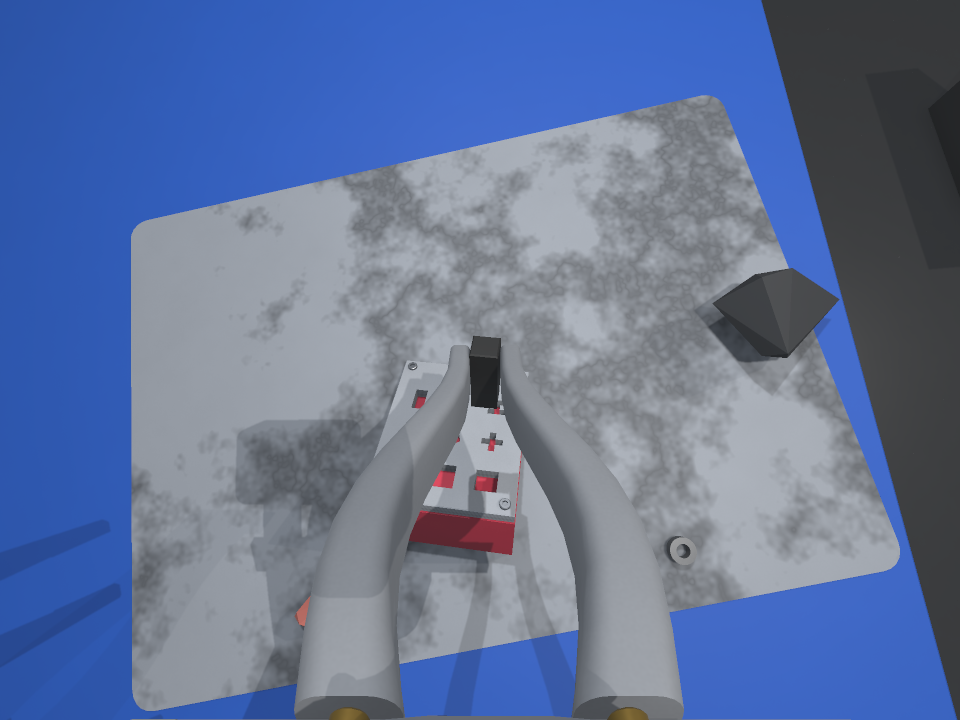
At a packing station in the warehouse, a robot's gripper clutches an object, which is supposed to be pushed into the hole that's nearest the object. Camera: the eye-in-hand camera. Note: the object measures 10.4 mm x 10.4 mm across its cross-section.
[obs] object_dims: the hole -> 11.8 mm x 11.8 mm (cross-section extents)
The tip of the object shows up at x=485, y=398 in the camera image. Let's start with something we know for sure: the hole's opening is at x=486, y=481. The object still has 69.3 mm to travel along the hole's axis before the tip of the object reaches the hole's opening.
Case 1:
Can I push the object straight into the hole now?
Yes. It's lined up and straight, so slide it straight in.
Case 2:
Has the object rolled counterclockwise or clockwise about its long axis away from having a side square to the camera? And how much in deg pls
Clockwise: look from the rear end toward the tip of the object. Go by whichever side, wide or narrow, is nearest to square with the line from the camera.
Clockwise, 8°
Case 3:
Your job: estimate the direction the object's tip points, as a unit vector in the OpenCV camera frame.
[0.01, 0.68, 0.73]
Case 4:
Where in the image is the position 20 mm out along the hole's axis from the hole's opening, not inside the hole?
x=486, y=460
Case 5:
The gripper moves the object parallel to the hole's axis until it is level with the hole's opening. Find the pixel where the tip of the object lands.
x=486, y=481
